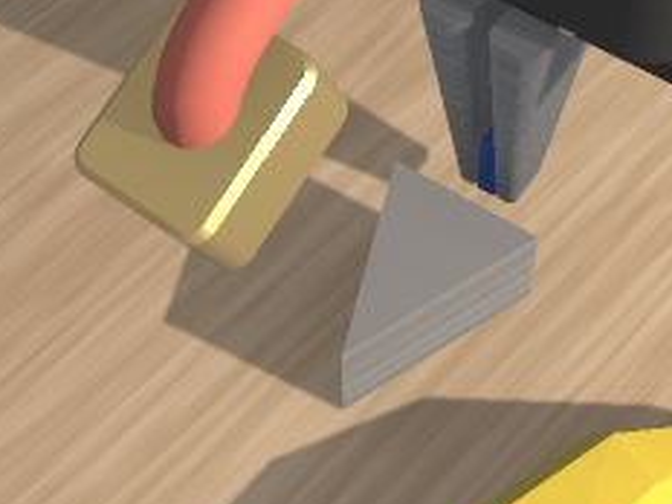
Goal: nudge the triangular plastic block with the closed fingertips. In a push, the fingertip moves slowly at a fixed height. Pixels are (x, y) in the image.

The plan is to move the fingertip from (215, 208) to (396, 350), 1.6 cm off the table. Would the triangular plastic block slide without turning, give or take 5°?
No.
